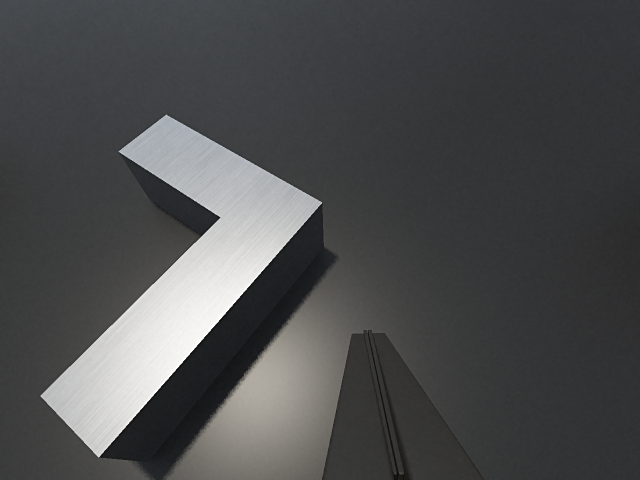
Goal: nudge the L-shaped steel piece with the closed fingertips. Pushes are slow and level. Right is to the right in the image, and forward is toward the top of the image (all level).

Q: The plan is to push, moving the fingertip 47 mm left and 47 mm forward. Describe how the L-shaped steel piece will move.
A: It slides, and turns counterclockwise by about 30° (seen from above).

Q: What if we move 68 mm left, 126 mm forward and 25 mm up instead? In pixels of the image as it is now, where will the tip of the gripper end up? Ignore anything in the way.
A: [168, 1]

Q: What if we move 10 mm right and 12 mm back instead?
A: [411, 409]

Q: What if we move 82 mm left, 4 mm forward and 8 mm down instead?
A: [74, 353]

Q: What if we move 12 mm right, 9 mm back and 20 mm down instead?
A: [406, 408]

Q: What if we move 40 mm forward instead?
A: [359, 229]

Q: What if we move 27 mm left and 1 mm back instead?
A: [261, 363]

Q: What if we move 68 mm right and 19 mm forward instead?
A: [607, 288]
